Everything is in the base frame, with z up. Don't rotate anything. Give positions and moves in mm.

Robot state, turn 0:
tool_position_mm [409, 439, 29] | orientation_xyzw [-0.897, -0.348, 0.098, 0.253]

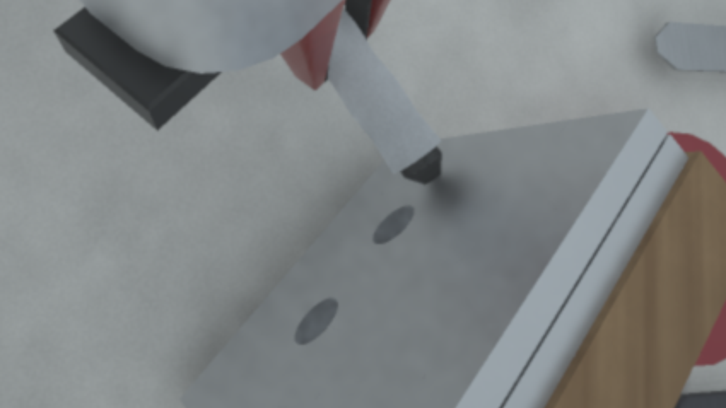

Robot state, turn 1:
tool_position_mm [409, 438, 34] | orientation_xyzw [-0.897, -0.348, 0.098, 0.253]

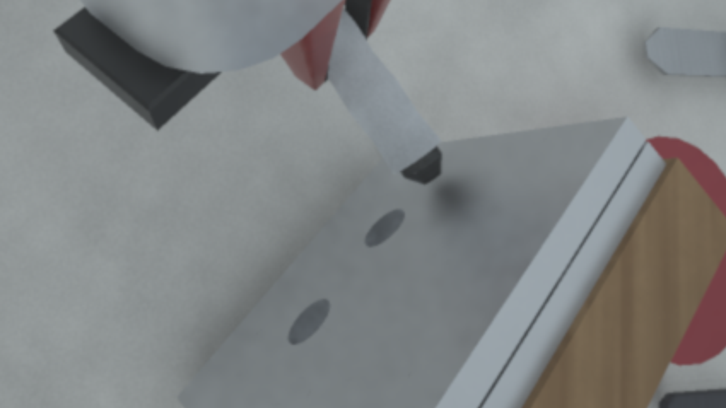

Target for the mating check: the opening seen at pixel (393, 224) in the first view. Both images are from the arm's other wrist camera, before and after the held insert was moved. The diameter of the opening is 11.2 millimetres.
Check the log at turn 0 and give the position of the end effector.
[409, 439, 29]
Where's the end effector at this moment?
[409, 438, 34]
